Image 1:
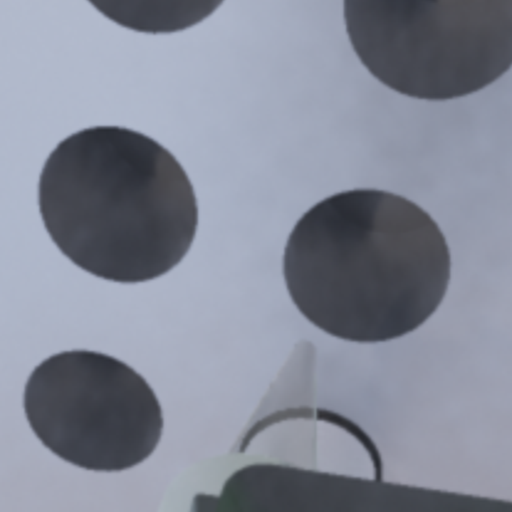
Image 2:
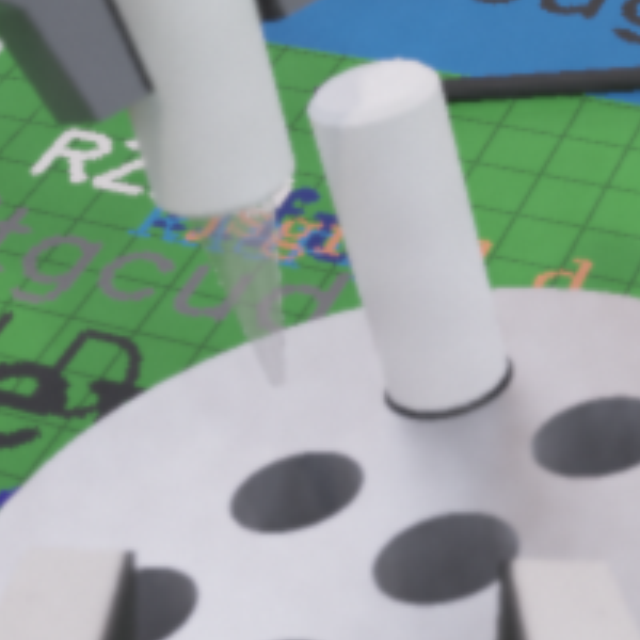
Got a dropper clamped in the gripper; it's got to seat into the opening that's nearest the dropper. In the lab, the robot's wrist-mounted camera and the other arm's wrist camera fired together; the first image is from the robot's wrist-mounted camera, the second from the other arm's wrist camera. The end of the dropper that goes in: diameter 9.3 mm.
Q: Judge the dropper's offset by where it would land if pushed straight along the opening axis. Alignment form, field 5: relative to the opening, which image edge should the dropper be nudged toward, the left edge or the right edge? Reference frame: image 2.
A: Left edge
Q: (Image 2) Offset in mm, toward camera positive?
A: 3 mm
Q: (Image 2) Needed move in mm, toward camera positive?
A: -3 mm
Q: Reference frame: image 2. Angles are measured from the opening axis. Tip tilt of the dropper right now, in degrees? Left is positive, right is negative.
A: +2.3°
